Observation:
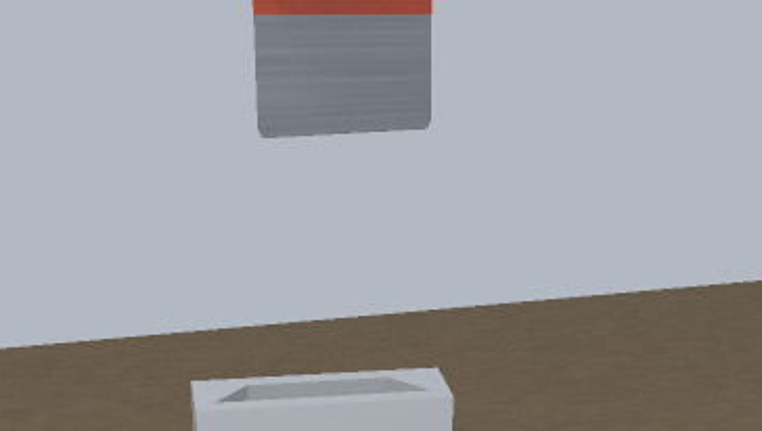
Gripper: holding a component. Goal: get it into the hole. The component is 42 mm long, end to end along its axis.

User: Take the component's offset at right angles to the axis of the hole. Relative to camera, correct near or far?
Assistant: Near

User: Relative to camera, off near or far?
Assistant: Far

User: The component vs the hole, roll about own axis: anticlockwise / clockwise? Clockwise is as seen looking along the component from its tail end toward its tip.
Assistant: anticlockwise

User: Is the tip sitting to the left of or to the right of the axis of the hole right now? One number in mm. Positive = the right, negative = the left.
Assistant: 1

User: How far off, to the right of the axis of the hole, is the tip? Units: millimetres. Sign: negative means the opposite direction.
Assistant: 1

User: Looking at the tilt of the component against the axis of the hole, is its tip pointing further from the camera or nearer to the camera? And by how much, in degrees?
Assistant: nearer, 11°

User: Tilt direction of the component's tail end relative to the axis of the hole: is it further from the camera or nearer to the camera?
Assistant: further

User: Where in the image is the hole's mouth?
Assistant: (320, 388)

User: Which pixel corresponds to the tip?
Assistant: (338, 133)

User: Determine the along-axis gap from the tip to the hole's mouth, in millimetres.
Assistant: 21 mm

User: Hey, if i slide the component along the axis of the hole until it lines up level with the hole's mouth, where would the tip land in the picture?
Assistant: (336, 356)

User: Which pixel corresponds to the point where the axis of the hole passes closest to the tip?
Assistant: (321, 155)
